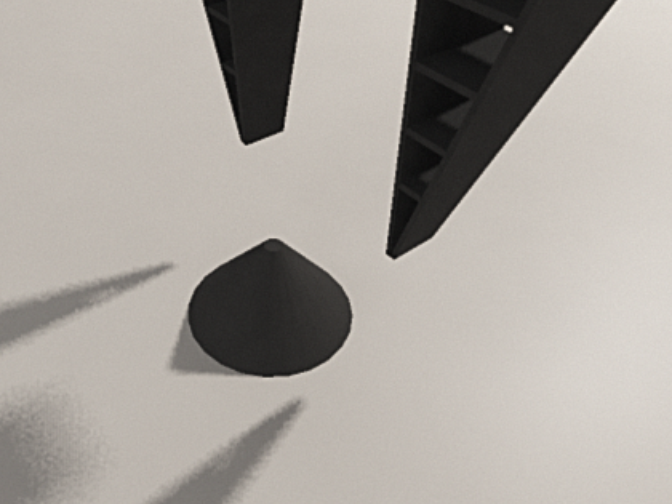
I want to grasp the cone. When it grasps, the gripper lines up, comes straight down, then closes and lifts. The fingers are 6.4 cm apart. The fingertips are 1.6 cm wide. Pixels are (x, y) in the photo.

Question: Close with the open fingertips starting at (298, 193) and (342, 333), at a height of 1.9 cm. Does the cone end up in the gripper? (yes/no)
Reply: no
